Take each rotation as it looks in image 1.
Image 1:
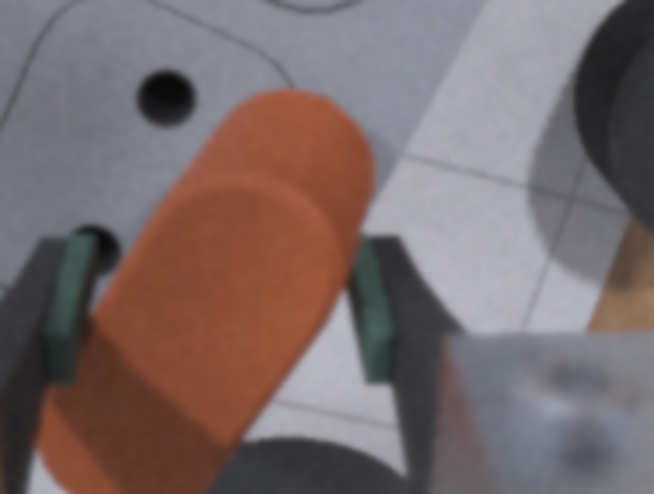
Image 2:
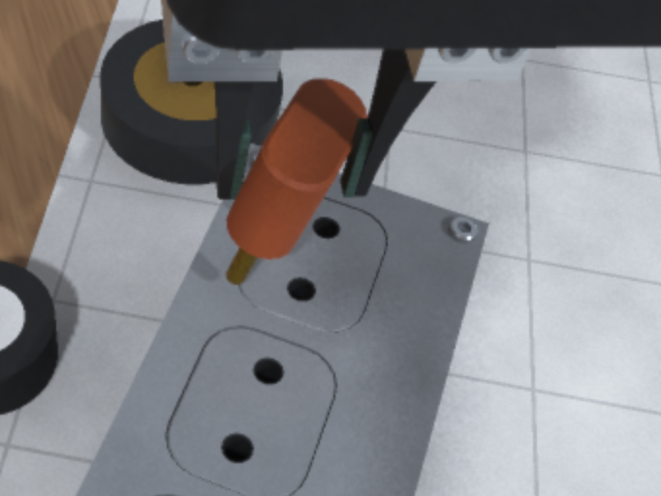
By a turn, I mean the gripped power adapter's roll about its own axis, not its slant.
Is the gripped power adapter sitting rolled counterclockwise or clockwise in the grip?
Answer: Clockwise
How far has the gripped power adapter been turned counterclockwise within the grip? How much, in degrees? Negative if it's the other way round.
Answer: -30
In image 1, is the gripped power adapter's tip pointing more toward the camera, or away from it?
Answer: Away
